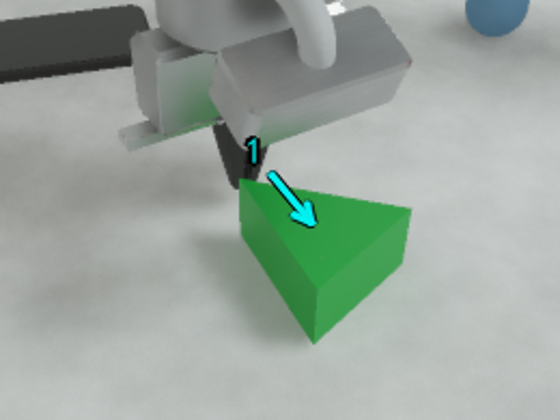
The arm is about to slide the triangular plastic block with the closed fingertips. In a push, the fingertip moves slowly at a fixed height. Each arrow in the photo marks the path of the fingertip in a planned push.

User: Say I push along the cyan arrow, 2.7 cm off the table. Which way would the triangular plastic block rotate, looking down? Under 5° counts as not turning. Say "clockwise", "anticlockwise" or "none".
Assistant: anticlockwise
